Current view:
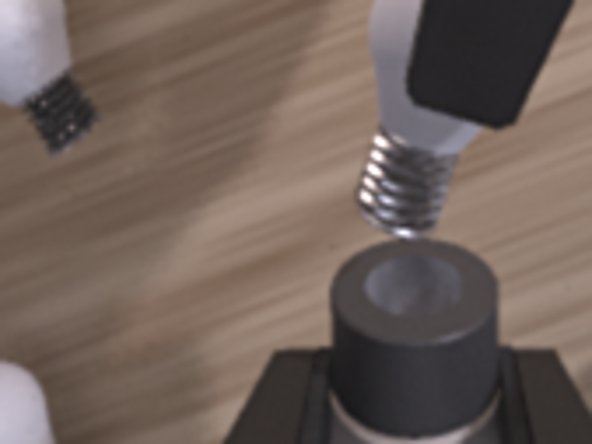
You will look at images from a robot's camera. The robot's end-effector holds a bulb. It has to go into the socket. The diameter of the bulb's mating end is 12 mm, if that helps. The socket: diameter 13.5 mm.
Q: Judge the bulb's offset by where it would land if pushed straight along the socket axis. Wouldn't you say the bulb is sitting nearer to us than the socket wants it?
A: Yes

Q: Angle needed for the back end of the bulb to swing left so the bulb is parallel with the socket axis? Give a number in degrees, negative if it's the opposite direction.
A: +18

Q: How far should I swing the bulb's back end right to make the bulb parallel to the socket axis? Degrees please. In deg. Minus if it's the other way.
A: -18

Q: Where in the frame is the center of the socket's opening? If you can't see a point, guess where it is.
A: (415, 284)

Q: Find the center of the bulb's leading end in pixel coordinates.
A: (394, 213)

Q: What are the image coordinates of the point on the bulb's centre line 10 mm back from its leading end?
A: (417, 143)

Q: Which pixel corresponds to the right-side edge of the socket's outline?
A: (463, 283)

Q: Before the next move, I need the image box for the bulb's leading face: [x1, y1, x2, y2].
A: [353, 189, 435, 240]

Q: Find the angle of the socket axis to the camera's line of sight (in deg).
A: 57 deg

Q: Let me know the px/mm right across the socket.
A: 7.2

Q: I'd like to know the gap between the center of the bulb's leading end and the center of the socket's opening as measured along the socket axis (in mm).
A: 12.3 mm

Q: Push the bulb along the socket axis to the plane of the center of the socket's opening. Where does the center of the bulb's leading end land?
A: (394, 301)
